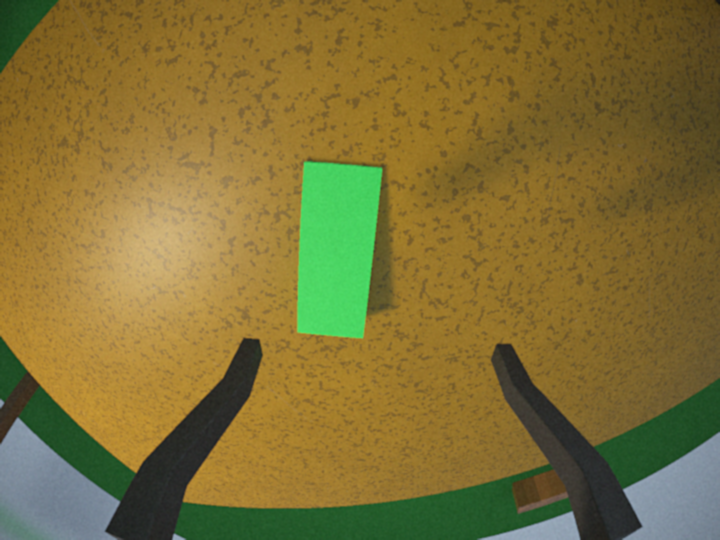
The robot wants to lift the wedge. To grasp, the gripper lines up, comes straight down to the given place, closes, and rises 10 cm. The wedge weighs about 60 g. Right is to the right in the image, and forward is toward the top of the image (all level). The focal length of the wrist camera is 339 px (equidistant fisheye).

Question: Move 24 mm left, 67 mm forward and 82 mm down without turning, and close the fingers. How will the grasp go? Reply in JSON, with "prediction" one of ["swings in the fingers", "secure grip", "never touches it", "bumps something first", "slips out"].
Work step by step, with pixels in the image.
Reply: Open fingertips: (243, 159) and (428, 161)
Their height above the table: 7 mm
Way in: clear.
Between the pads: nothing. They close 4 mm short of it.
Answer: {"prediction": "never touches it"}

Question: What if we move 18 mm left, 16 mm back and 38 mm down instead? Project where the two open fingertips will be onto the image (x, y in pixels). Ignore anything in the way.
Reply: (252, 321) and (438, 328)

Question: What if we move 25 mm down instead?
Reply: (273, 314) and (479, 319)

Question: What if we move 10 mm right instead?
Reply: (283, 348) and (512, 351)

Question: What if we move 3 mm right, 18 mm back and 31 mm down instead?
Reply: (285, 332) and (475, 336)

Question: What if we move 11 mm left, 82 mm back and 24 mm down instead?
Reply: (277, 409) and (436, 413)

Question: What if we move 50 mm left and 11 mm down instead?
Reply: (178, 325) and (386, 338)

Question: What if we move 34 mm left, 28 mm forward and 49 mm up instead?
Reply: (122, 376) and (453, 404)

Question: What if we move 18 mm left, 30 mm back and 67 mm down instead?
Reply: (268, 309) and (428, 314)
